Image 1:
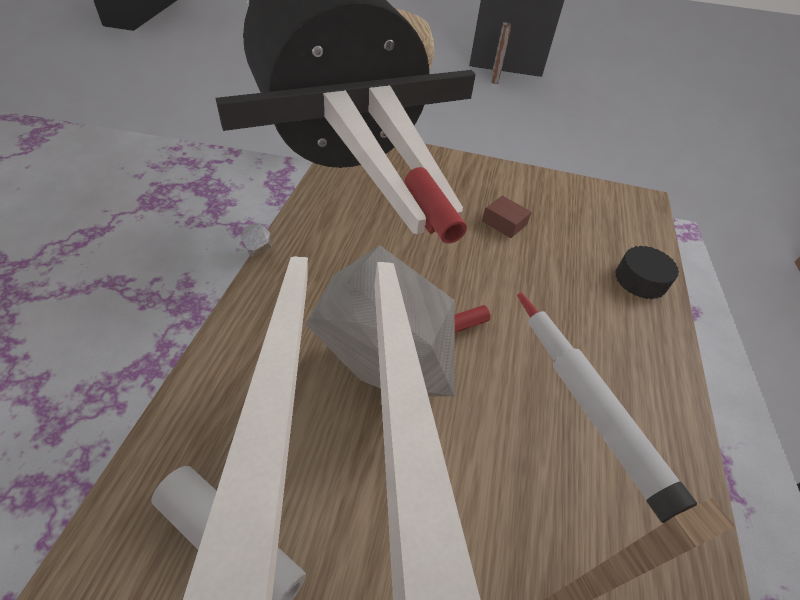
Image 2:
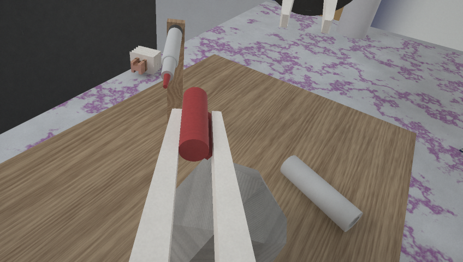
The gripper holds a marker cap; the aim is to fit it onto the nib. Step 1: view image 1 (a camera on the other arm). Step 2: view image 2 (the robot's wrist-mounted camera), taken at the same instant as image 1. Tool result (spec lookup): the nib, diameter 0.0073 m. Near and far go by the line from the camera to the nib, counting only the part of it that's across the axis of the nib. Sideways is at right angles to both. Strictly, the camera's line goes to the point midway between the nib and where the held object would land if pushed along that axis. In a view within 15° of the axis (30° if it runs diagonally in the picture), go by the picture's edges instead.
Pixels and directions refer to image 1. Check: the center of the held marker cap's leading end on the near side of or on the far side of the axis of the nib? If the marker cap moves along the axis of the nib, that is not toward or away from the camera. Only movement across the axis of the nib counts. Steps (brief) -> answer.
Image 1: leading end at [454, 232], nib at [519, 294]
Image 2: leading end at [195, 97], nib at [165, 86]
Let g be the gap along the axis, d the offset away from image 1's camera, and s the offset to the right in image 1
s ≈ -6.1 mm
In image 1 it looks 30.6 mm out along the axis: 0.87 g - 0.49 d - 0.01 s = 30.6
In image 2 it looks 1.6 mm out along the axis: 0.52 g + 0.77 d - 0.37 s = 1.6
Solving: g = 25.1 mm, d = -17.8 mm
So: near side
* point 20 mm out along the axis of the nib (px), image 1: [491, 256]
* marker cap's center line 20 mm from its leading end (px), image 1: [430, 199]
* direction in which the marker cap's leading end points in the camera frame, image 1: [0.37, 0.71, -0.59]
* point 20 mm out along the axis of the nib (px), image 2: [161, 109]
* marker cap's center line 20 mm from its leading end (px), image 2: [194, 126]
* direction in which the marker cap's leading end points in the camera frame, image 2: [-0.08, -0.63, 0.77]
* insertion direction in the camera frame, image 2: [-0.08, -0.63, 0.77]
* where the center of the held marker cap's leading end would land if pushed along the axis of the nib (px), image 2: [196, 69]
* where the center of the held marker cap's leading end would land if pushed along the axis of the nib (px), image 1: [488, 282]

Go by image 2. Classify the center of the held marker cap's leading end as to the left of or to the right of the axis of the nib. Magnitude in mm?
14.2 mm right

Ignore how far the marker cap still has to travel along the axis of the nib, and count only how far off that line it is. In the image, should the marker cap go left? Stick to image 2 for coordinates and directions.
Yes
